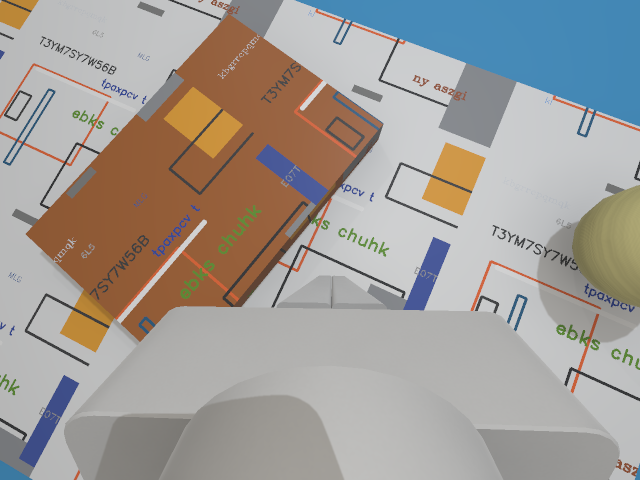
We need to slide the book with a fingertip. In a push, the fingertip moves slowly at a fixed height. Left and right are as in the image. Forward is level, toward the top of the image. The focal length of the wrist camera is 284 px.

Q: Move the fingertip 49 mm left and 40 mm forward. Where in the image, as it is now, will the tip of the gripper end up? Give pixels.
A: (247, 212)

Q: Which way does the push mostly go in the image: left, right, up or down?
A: left

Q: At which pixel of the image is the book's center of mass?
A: (211, 184)

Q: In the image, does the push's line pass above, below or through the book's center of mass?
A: Through it

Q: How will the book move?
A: It slides along with almost no turn.
